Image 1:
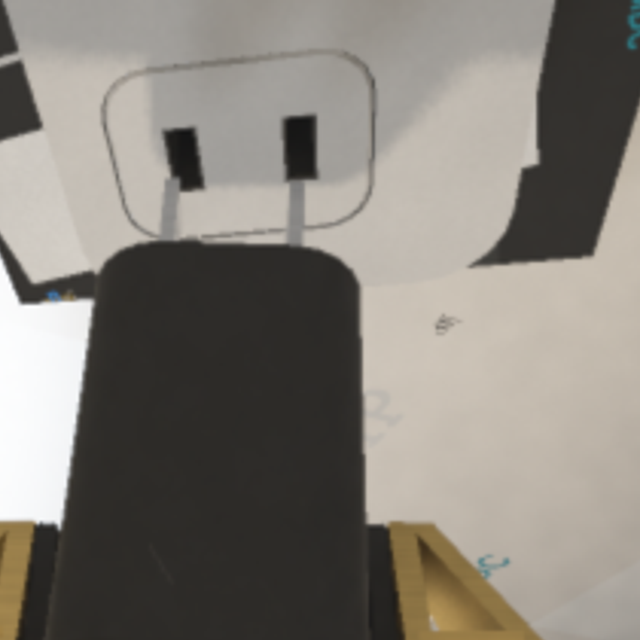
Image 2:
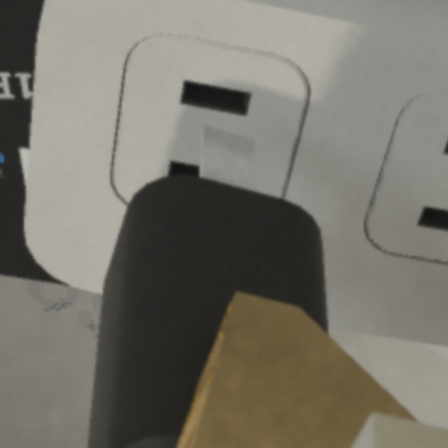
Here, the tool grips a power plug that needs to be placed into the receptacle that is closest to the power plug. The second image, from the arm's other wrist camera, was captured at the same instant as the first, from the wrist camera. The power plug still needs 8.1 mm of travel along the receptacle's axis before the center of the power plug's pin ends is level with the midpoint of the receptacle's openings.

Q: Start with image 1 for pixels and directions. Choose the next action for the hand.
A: Swing the power plug's back end 3° to the right, pivoting on its tip. Turn it 7° anticlockwise, as seen from its back end. Shift the power plug 0.9 mm to the right and 0.8 mm away from the viewer. Then slide it straight in.
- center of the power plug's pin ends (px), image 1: (234, 202)
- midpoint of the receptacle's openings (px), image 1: (241, 155)
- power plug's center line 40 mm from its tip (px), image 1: (215, 530)
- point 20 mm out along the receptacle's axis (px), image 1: (243, 294)
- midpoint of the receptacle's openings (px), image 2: (207, 138)
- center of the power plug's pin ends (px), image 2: (213, 175)
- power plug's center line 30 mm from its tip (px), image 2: (210, 343)
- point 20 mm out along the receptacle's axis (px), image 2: (200, 243)
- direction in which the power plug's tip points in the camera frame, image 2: [-0.09, -0.75, 0.66]
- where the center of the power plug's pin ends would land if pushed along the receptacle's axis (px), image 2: (215, 134)
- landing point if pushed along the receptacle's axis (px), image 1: (233, 149)
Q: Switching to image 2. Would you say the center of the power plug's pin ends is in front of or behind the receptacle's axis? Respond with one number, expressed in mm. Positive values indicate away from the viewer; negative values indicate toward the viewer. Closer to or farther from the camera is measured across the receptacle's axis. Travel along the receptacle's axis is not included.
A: -0.7
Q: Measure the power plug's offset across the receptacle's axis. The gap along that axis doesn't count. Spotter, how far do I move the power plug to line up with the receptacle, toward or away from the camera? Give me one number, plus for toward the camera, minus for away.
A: -0.7 mm
